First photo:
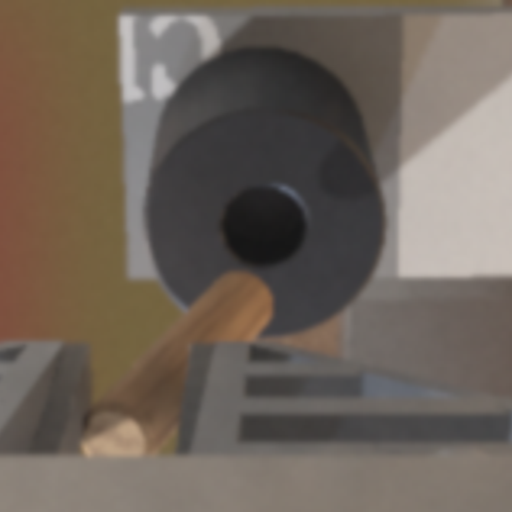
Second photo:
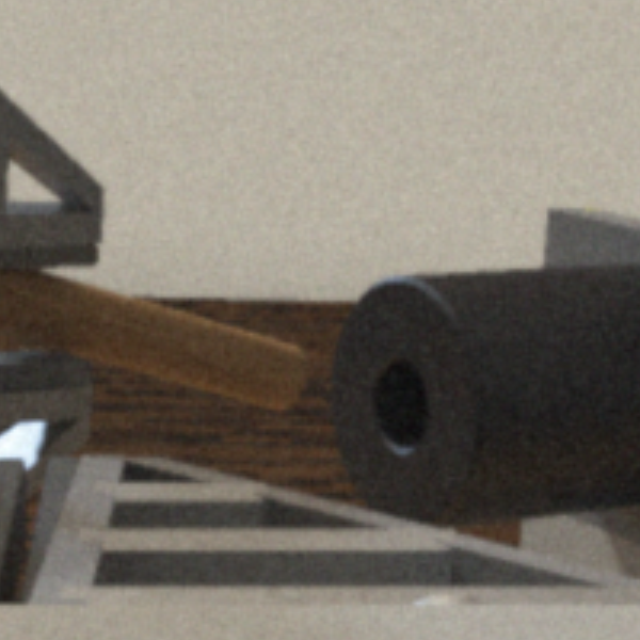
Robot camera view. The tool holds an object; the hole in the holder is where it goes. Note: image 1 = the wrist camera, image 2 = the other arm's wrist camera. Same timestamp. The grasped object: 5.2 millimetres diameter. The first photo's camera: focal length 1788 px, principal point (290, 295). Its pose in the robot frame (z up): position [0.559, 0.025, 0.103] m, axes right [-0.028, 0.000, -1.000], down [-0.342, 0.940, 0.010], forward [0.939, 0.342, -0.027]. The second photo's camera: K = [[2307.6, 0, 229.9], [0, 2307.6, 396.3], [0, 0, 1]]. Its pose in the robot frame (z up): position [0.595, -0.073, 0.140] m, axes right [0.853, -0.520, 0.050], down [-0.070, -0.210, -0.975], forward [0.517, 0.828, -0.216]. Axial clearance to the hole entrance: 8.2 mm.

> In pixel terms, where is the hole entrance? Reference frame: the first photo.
(264, 227)
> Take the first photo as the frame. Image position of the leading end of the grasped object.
(243, 300)
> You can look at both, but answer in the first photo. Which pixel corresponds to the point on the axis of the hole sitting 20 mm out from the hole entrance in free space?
(268, 310)
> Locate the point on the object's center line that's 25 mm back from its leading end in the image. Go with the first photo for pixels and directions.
(132, 421)
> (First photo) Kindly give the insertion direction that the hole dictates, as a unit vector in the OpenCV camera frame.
[-0.03, -0.34, 0.94]
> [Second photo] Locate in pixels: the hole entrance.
(399, 405)
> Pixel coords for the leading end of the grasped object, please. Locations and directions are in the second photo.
(290, 379)
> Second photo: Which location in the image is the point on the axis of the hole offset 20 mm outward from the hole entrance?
(181, 424)
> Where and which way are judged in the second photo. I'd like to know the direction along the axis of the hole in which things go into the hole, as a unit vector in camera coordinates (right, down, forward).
[0.85, -0.07, 0.52]
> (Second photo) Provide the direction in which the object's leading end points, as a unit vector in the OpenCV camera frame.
[0.80, 0.22, 0.56]
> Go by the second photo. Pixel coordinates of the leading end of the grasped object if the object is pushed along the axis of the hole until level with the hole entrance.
(375, 372)
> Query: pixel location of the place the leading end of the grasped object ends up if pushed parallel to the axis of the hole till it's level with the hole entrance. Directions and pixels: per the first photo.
(242, 267)
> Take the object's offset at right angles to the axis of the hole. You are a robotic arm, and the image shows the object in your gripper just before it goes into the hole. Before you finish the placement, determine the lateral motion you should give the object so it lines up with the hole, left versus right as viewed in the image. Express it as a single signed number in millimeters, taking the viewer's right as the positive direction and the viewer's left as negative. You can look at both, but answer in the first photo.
+1.9 mm
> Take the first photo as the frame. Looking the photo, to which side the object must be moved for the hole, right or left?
Right
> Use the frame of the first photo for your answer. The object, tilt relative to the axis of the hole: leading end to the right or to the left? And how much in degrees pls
Right, 17°
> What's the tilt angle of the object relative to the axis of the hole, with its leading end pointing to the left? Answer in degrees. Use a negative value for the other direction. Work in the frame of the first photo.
-17
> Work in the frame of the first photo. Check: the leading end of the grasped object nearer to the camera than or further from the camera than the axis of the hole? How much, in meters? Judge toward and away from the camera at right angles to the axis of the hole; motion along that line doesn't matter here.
Further, 0.0035 m
